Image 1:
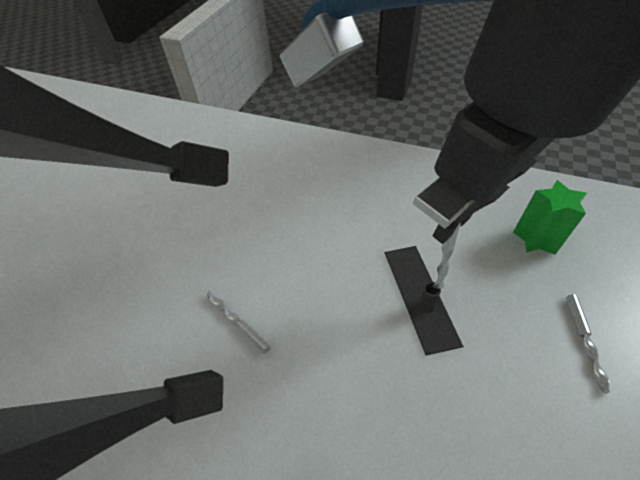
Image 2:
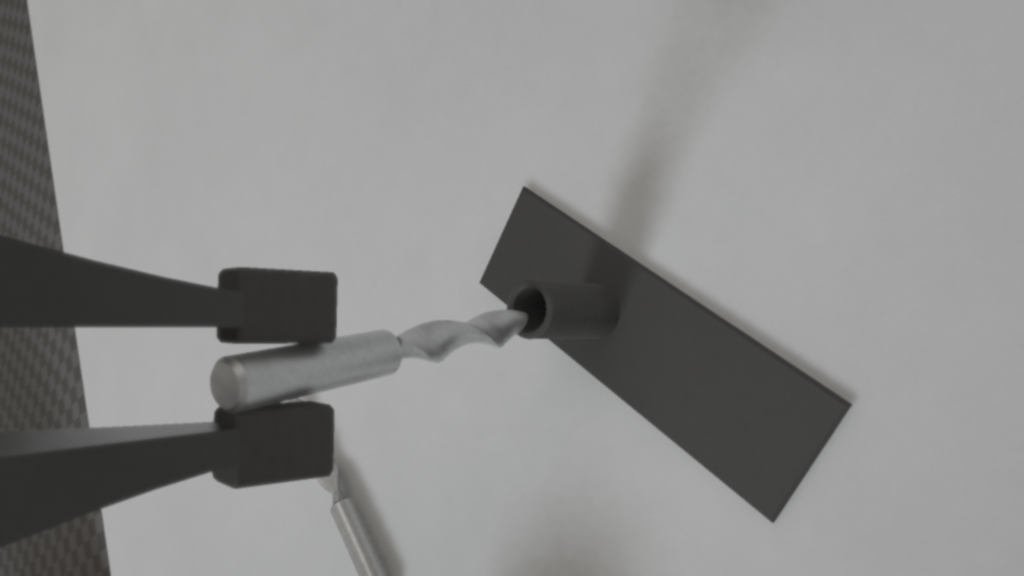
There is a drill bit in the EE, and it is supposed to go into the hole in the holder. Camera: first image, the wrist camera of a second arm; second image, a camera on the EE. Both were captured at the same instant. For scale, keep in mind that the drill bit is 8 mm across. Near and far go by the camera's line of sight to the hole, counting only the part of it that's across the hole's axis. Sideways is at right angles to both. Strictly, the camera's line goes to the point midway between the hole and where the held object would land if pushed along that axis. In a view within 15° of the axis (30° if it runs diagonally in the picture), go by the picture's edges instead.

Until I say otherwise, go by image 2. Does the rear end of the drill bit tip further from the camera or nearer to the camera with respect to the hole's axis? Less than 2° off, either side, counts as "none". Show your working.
If it were straight, the drill bit would be seen about 41° from end-on
It's seen about 34° from end-on
Its rear end leans 41 - 34 = 7° nearer to the camera, so its leading end points further from the camera
Final answer: Nearer
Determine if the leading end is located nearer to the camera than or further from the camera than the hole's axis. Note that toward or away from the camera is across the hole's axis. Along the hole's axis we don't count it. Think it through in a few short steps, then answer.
Image 2: leading end at [514, 325], hole at [528, 309]
Image 1: leading end at [438, 286], hole at [432, 288]
Let g be the gap along the axis, d the offset away from image 2's camera, and s the offset downward in image 2
s ≈ 3.6 mm
In image 2 it looks 2.7 mm out along the axis: 0.64 g + 0.77 d - 0.01 s = 2.7
In image 1 it looks 2.8 mm out along the axis: 0.55 g - 0.29 d + 0.78 s = 2.8
Solving: g = 1.3 mm, d = 2.5 mm
Final answer: Further
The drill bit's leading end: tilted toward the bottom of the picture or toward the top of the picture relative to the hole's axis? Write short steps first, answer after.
Leading end at [514, 325]
50 mm back along its center line: [344, 360]
If it were straight, that would be at [318, 324]
The difference has a component of 35.3 px toward the bottom of the picture
At about 6.13 px/mm, that's 35.3 / 6.13 = 5.8 mm
Its rear end leans asin(5.8 / 50) = 7° that way, so its leading end points toward the top of the picture
Final answer: Up
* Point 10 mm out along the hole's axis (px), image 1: [434, 281]
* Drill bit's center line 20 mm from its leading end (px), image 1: [442, 267]
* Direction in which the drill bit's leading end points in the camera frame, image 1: [0.05, 0.75, 0.66]
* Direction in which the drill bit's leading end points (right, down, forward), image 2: [0.55, -0.07, 0.83]
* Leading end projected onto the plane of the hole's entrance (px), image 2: [519, 325]
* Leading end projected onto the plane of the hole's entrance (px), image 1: [437, 287]
